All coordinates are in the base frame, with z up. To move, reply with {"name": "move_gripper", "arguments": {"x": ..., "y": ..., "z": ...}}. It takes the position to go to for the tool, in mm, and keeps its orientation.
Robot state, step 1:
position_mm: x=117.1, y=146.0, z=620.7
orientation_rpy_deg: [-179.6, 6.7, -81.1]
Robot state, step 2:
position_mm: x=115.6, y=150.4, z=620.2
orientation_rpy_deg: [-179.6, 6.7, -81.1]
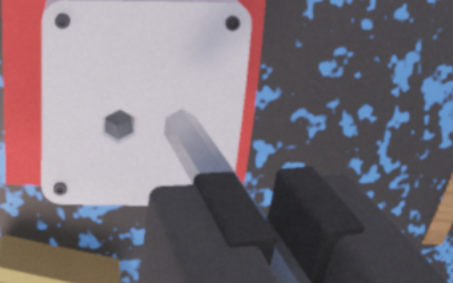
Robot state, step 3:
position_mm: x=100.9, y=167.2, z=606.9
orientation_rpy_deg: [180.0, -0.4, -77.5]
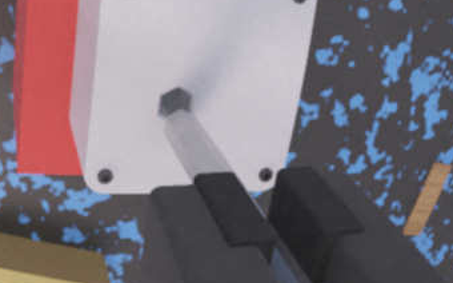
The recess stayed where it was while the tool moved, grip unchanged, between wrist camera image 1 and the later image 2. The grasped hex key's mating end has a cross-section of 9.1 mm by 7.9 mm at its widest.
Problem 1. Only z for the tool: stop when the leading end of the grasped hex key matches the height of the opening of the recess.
{"name": "move_gripper", "arguments": {"x": 100.9, "y": 167.2, "z": 603.2}}
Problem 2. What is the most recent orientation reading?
[180.0, -0.4, -77.5]
